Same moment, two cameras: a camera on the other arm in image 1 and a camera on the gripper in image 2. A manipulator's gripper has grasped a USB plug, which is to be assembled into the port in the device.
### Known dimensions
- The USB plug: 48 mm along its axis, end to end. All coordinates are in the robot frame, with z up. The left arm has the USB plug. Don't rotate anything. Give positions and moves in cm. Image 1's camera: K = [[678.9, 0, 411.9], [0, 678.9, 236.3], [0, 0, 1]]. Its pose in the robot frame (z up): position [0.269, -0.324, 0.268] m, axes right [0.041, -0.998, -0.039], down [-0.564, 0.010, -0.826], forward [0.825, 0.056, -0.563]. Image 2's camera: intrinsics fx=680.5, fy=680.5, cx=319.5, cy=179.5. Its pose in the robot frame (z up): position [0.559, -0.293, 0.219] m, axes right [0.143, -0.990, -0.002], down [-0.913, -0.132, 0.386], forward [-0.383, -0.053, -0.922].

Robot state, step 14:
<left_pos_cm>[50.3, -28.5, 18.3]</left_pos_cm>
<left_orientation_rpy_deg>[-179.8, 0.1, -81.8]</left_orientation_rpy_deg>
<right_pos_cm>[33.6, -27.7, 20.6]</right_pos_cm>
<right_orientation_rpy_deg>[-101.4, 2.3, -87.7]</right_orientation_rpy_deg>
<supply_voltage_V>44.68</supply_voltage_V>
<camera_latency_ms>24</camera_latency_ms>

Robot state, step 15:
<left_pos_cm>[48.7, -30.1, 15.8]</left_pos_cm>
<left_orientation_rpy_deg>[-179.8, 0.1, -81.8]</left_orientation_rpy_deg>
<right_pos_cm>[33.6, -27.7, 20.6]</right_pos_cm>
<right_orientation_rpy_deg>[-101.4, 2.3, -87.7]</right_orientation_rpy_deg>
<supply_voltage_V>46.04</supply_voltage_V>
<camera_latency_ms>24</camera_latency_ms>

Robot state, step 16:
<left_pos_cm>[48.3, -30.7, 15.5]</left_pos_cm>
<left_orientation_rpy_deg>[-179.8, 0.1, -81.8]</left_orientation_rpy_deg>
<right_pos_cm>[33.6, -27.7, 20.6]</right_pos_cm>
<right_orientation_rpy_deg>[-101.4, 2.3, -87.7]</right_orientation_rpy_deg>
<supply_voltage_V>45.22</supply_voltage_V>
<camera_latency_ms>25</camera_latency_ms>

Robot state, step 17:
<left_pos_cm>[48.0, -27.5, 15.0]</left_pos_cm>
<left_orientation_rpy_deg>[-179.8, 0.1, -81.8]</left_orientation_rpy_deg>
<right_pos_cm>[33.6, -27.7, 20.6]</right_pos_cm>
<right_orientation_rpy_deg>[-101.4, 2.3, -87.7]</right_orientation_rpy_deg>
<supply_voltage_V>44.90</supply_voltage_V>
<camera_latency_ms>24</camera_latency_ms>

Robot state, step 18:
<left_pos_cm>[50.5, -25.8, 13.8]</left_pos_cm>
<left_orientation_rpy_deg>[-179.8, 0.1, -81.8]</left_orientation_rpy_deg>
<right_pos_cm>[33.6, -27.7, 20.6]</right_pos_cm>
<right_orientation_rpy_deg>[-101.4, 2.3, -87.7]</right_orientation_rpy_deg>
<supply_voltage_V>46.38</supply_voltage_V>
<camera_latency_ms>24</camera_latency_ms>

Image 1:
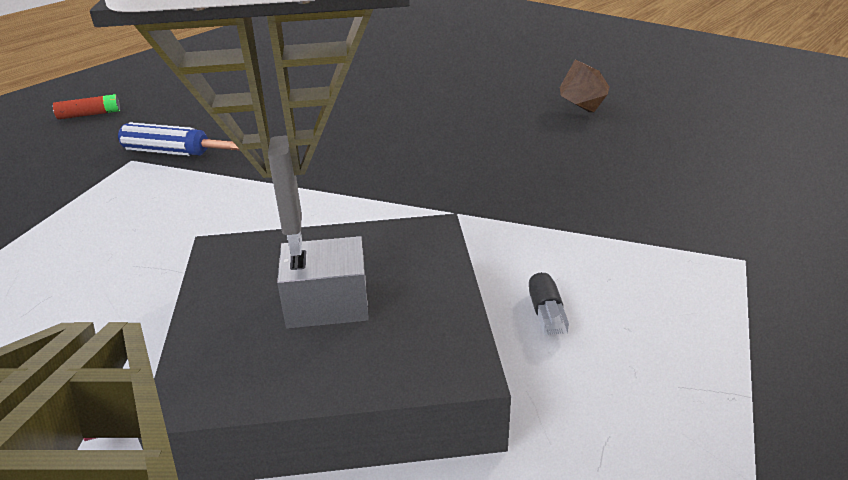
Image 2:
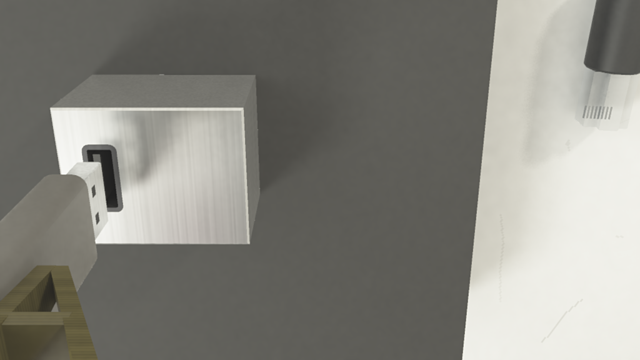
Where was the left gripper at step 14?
[50.3, -28.5, 18.3]

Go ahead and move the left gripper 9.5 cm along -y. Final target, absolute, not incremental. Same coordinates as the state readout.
[50.5, -35.3, 13.8]
